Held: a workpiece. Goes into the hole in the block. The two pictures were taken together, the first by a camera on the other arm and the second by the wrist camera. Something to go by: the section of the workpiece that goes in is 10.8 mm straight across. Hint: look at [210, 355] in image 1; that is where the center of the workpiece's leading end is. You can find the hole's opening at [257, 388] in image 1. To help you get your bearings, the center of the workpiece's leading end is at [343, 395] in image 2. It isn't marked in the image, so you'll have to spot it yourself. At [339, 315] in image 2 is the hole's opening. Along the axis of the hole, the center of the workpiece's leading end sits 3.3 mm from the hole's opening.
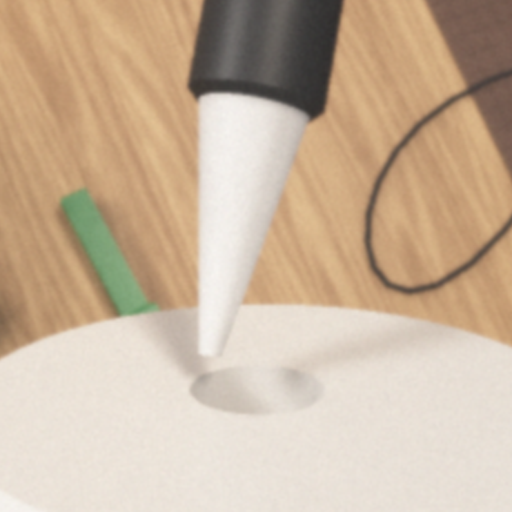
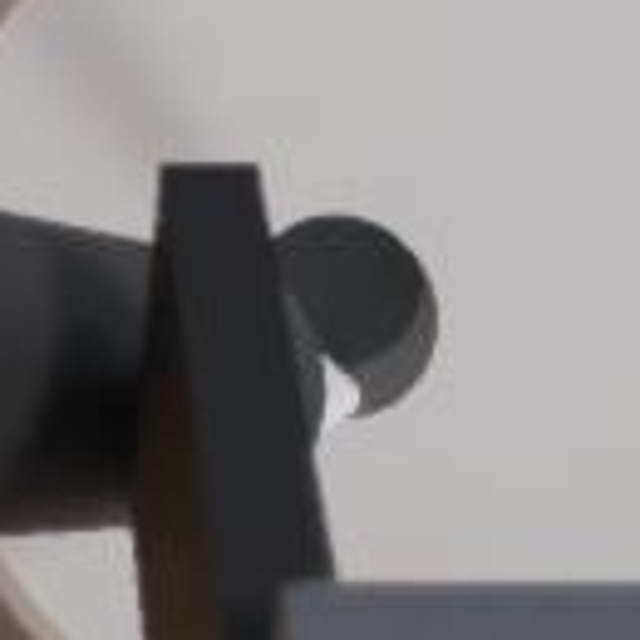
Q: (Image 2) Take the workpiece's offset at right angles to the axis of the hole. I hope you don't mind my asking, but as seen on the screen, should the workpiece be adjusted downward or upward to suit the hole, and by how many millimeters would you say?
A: Upward, 4.5 mm

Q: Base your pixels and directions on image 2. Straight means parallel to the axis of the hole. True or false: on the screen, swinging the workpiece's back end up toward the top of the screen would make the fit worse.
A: True

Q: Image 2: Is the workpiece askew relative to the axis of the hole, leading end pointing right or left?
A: Right

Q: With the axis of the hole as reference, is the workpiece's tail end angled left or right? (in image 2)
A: Left
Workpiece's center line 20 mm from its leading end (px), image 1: [247, 149]
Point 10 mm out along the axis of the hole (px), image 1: [258, 286]
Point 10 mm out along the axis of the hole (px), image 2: [340, 336]
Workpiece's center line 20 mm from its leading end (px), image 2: [238, 388]
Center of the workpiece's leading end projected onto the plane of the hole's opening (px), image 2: [343, 387]
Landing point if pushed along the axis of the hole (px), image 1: [210, 388]
